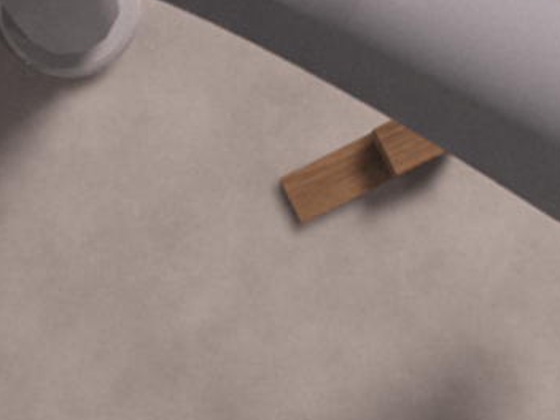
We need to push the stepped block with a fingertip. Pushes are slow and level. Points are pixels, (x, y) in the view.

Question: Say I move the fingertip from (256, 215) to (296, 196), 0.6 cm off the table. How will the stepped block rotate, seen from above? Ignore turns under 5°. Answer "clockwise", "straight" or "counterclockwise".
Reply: straight

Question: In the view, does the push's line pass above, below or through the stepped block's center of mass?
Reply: Through it

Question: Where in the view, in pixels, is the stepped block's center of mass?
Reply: (395, 148)
